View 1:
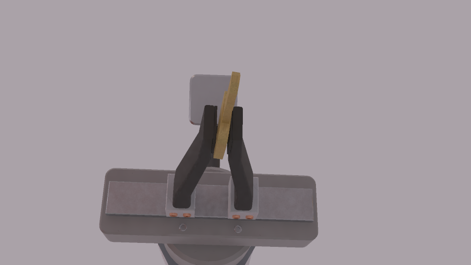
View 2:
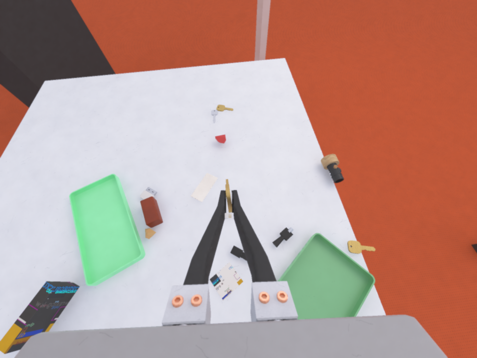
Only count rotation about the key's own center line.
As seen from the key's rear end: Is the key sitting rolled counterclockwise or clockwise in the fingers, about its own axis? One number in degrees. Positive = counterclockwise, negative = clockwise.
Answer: 6
